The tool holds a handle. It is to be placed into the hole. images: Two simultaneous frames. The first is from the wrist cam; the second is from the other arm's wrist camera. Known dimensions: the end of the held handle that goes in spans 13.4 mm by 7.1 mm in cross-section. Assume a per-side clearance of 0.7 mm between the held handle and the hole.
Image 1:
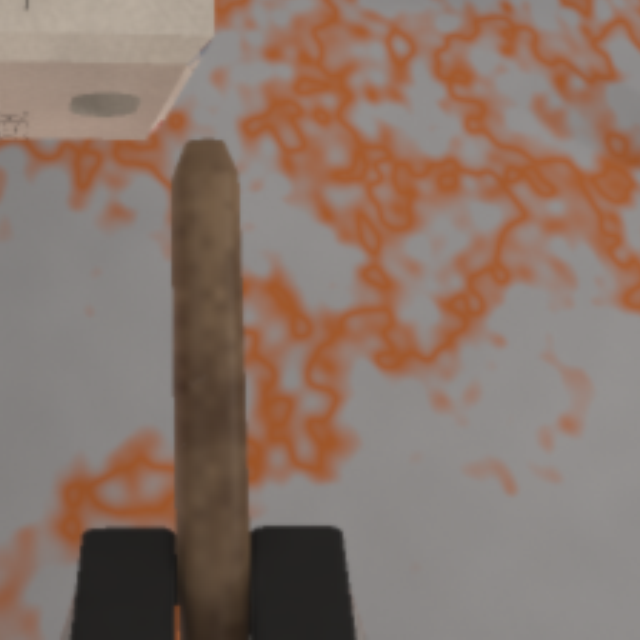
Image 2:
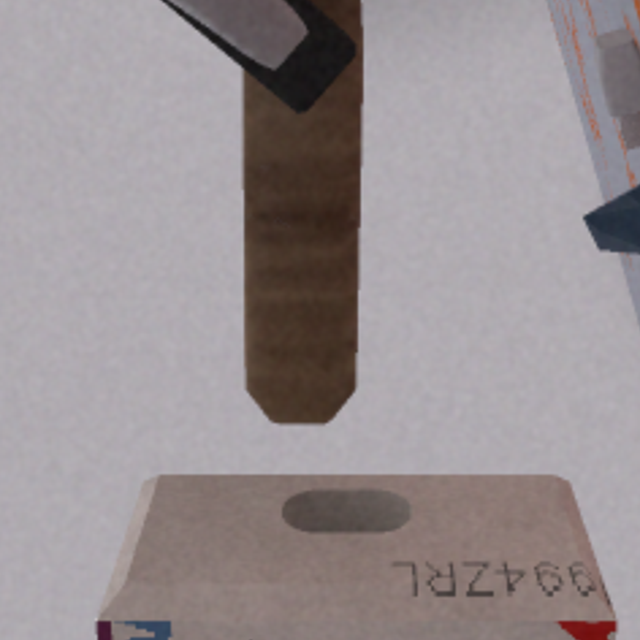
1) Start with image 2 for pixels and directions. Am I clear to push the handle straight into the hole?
No. Move the handle 5.3 mm to the right and 11.4 mm toward the viewer. Then guide it straight in.
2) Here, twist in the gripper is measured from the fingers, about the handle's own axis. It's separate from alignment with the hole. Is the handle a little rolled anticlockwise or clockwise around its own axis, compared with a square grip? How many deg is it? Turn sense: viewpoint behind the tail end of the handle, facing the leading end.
Clockwise, 9°
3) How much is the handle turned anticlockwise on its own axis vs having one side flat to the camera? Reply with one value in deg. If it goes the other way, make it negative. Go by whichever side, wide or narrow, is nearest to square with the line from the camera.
-3
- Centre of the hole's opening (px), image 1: (104, 105)
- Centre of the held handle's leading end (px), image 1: (203, 144)
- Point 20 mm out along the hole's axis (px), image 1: (103, 274)
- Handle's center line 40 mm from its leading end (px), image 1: (211, 517)
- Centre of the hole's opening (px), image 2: (346, 510)
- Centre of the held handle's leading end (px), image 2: (300, 415)
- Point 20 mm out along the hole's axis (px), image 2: (346, 348)
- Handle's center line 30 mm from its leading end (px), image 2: (302, 178)
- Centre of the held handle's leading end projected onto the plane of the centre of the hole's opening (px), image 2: (301, 456)
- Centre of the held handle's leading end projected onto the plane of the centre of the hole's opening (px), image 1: (202, 97)
